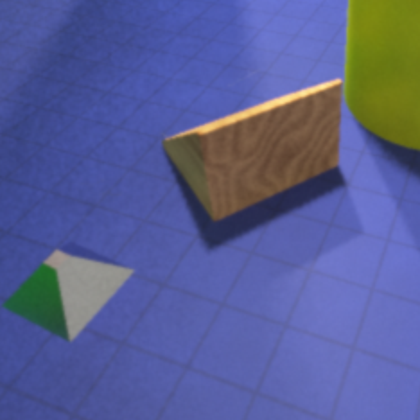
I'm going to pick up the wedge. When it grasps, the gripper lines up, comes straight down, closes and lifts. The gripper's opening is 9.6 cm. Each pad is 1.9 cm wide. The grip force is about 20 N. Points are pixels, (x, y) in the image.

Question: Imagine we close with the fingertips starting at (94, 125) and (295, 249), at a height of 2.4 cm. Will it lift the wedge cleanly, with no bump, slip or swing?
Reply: No.
